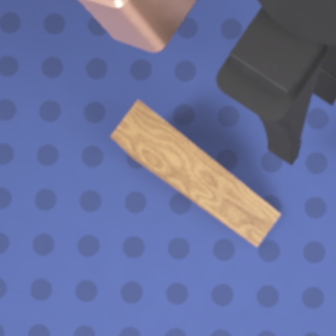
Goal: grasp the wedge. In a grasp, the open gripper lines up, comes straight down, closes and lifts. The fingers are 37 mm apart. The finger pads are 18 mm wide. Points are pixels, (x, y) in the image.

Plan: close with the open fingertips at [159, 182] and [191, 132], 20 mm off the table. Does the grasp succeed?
Yes
